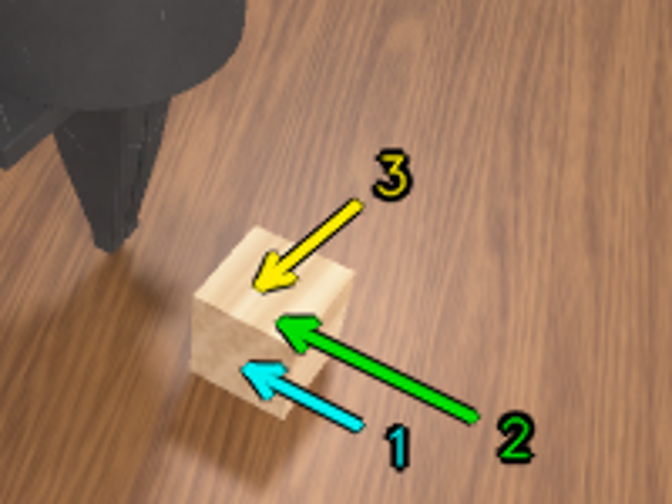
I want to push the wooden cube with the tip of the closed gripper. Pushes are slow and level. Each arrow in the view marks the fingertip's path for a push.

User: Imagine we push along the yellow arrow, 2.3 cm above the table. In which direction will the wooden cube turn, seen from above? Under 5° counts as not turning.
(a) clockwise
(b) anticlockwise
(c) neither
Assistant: b
